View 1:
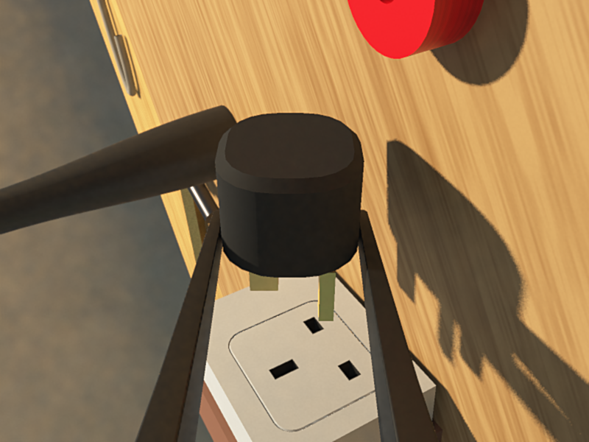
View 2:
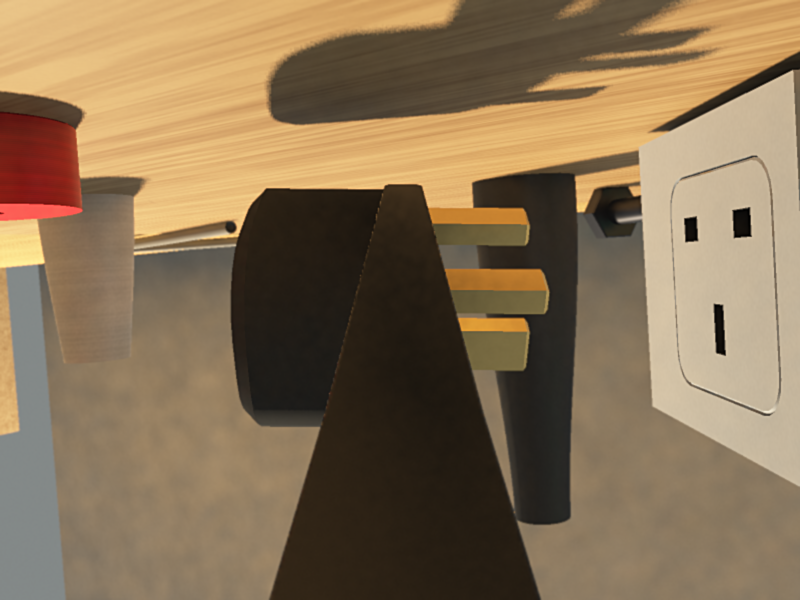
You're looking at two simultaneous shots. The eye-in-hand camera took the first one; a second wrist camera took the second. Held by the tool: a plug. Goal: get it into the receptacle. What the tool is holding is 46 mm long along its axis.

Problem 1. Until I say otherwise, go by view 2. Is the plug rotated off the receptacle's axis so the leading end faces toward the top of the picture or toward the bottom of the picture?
Down
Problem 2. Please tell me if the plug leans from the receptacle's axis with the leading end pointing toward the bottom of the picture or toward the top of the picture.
Down
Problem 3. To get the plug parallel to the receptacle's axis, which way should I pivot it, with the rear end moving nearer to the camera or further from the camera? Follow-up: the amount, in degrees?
0 degrees
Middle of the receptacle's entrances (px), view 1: (304, 359)
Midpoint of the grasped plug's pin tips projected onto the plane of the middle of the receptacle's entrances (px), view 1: (297, 358)
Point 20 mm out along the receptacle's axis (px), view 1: (301, 314)
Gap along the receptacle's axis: 30.8 mm
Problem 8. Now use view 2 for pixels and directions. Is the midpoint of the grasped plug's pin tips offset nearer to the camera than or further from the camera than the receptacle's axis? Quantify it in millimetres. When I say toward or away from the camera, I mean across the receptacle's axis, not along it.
Further, 1.5 mm
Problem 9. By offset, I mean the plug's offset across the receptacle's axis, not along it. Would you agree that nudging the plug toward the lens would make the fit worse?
No
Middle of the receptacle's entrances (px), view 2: (717, 284)
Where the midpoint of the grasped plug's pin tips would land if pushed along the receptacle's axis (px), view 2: (714, 295)
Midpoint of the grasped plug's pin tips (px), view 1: (290, 287)
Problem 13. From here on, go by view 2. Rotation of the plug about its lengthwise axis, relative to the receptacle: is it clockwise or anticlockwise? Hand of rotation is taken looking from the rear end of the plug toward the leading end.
Clockwise
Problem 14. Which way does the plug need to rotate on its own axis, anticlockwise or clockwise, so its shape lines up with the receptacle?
Anticlockwise
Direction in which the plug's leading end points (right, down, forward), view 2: [1.00, 0.01, 0.00]
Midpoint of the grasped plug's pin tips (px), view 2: (530, 307)
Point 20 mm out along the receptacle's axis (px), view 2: (596, 292)
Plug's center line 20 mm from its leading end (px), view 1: (290, 230)
